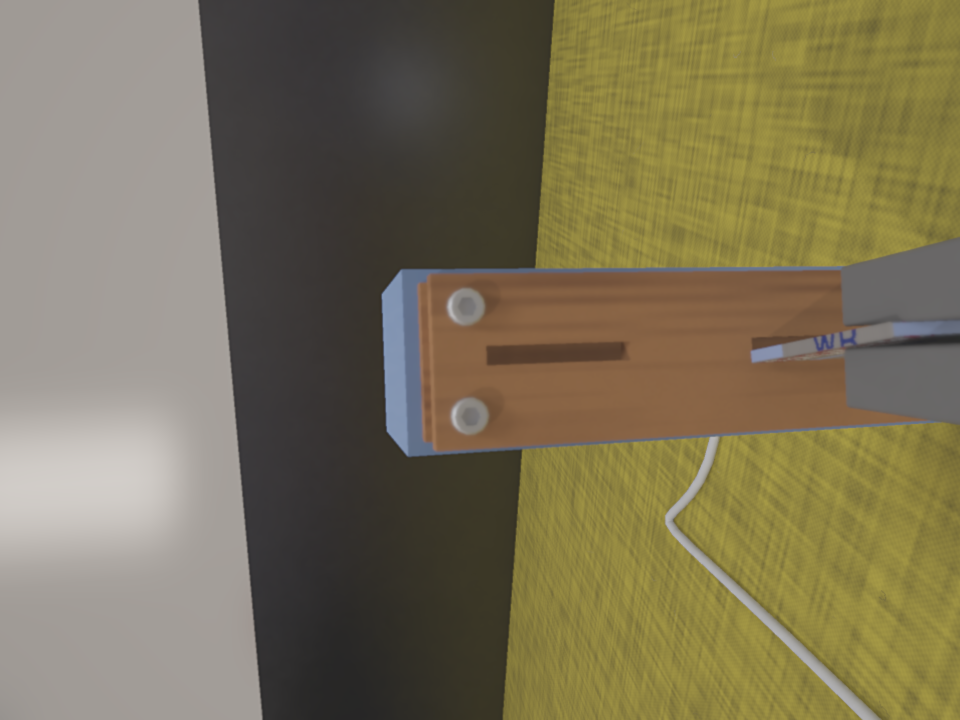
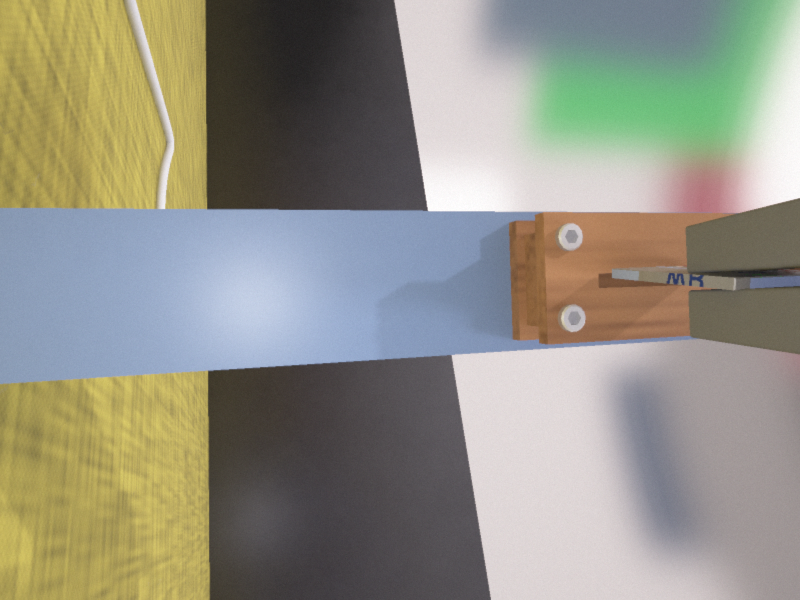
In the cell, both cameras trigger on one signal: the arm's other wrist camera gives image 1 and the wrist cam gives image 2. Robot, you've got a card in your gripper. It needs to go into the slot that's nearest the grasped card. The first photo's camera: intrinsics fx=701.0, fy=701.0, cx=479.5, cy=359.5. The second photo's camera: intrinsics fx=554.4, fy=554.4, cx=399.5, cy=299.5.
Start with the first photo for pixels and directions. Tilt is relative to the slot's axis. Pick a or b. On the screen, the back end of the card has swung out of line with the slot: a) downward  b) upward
b
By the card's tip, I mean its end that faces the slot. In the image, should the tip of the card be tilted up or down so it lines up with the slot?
up
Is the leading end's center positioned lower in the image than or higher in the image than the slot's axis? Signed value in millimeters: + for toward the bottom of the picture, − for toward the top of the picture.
2
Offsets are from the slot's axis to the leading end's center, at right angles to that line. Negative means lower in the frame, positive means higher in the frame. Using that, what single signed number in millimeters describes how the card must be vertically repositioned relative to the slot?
+2 mm
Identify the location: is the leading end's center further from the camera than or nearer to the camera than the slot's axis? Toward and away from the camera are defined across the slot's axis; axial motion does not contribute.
nearer
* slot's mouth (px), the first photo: [814, 344]
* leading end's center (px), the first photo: [811, 354]
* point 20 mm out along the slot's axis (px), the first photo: [902, 341]
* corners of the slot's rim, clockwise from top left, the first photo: [751, 337], [873, 333], [874, 351], [752, 355]
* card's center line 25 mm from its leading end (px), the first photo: [926, 333]
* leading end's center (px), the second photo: [657, 271]
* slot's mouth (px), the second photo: [646, 279]
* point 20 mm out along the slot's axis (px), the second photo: [718, 275]
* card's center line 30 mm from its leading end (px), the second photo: [780, 280]
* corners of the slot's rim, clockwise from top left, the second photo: [598, 273], [692, 270], [693, 284], [598, 288]
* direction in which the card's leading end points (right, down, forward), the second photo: [-0.27, -0.10, 0.96]
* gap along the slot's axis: 1 mm
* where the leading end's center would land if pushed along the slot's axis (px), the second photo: [653, 271]
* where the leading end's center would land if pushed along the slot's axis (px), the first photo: [806, 354]
